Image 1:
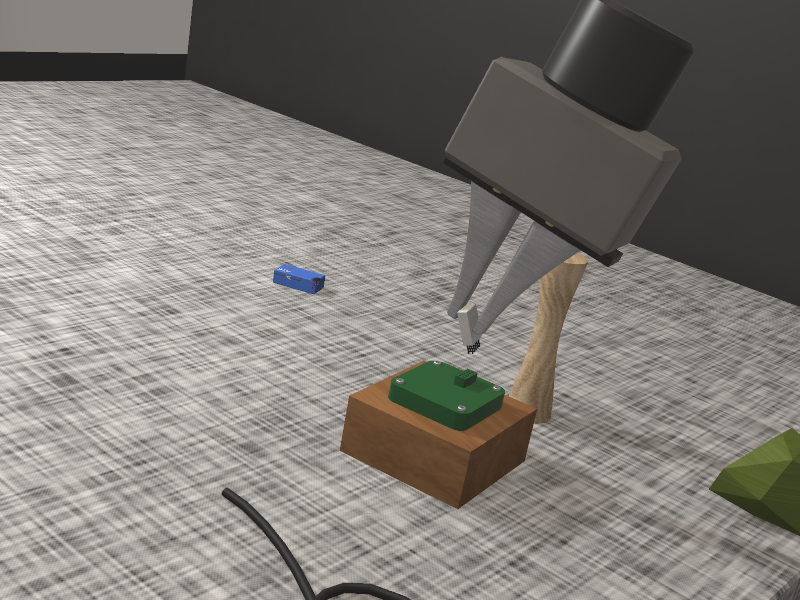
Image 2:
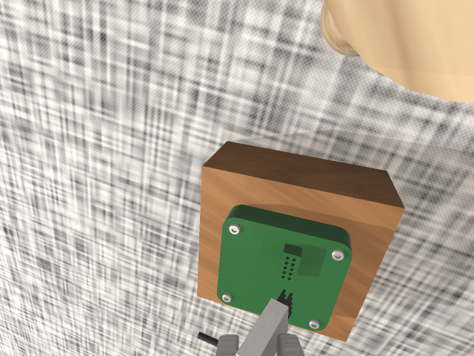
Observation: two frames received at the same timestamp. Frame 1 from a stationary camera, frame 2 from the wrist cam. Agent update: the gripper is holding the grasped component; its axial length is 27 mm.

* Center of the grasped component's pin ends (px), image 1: [474, 350]
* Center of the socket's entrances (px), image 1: [466, 373]
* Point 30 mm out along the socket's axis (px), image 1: [476, 327]
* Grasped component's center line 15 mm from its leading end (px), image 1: [469, 326]
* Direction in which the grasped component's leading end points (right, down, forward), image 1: [0.19, 0.93, 0.32]
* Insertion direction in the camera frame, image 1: [-0.17, 0.92, 0.35]
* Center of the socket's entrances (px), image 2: [288, 269]
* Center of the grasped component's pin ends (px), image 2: [287, 301]
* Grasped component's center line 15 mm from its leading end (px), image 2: [266, 338]
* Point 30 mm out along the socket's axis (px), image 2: [277, 337]
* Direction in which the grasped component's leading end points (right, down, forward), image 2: [0.57, -0.48, 0.67]
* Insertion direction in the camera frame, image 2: [0.27, -0.43, 0.86]
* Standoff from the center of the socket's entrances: 16 mm
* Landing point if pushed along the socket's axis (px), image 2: [292, 269]
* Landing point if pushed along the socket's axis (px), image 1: [468, 374]
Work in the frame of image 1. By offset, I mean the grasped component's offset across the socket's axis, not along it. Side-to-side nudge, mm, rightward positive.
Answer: -1 mm
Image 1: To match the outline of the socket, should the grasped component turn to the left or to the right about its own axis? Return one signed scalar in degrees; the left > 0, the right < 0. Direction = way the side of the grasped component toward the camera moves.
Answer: +7
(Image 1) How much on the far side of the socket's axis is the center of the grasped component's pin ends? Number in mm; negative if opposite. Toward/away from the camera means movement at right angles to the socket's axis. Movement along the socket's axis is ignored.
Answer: 0
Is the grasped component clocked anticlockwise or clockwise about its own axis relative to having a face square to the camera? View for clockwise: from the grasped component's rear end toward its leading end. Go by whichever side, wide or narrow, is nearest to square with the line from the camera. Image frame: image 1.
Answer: Clockwise
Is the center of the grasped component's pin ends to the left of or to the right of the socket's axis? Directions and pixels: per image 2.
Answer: Right
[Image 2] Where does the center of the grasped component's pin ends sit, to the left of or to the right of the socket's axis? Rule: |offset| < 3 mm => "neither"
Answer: neither
